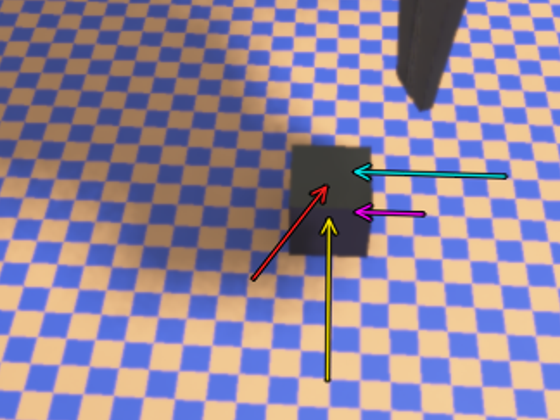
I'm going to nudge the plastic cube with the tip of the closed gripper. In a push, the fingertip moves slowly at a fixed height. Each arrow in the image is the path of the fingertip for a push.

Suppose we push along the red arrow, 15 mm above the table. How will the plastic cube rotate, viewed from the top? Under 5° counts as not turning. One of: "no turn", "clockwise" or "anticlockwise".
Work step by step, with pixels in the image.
The push goes from [253, 278] to [325, 187].
In the image, it goes mostly up.
The center of mass is at [329, 201].
The push's line passes left of the center of mass.
Pushing up, left of the center of mass, turns it clockwise.
Answer: clockwise
